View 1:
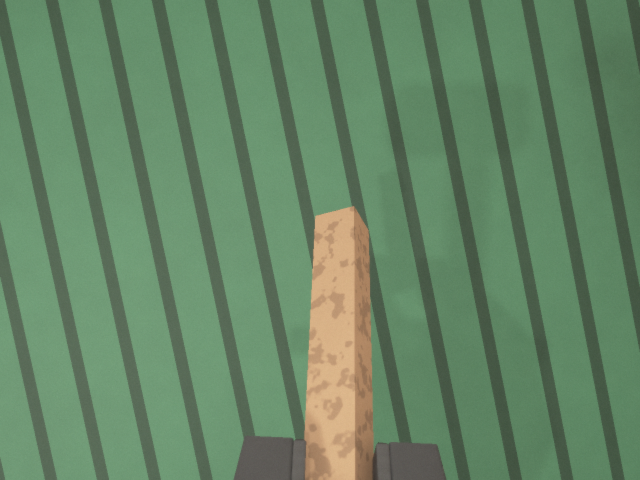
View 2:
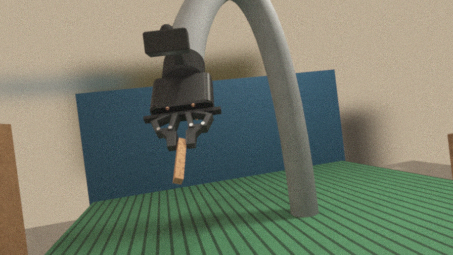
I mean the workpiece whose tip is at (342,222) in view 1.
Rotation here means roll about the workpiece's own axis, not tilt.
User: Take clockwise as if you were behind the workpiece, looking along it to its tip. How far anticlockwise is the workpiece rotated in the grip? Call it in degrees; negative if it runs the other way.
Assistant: 26

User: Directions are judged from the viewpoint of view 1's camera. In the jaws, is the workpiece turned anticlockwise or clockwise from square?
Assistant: Anticlockwise

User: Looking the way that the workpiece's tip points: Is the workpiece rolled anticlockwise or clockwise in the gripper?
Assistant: Anticlockwise
